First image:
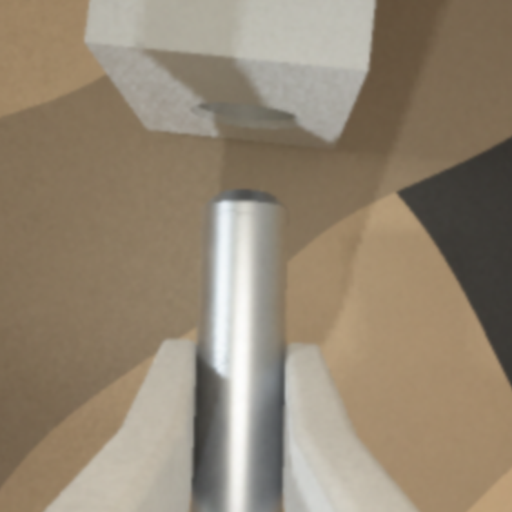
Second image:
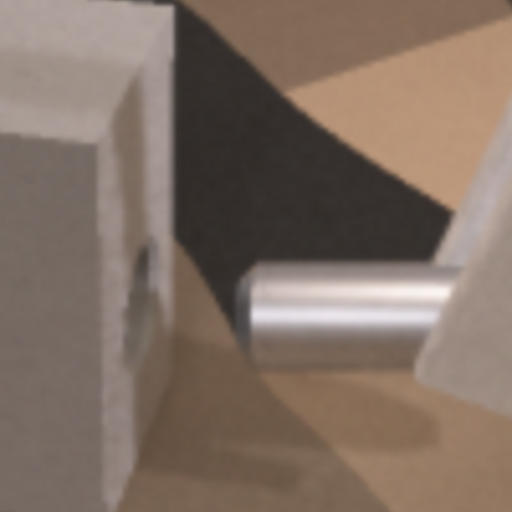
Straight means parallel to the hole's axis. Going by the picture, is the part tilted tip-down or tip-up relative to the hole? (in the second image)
tip-down
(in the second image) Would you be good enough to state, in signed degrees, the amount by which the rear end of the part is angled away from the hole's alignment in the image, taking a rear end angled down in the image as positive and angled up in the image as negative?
-7°
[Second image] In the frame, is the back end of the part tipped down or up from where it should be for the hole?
up
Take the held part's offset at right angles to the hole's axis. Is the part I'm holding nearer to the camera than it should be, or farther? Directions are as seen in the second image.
It's farther than it should be.
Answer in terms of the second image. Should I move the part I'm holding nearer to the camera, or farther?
I should move it nearer.
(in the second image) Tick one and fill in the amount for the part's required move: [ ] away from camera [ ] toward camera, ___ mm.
Toward camera, 0.9 mm
